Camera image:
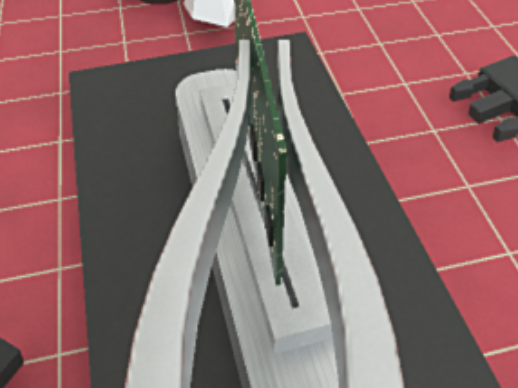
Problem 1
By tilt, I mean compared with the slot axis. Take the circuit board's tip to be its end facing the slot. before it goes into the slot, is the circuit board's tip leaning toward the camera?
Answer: no
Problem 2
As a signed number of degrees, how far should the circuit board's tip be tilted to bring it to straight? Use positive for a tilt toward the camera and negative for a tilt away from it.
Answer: +2°
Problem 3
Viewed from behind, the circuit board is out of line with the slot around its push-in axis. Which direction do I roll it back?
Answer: Counterclockwise
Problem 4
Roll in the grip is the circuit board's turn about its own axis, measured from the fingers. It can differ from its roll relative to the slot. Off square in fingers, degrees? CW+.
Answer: -9°
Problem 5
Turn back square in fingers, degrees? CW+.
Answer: +9°
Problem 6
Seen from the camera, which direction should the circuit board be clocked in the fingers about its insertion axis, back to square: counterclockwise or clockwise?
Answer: clockwise
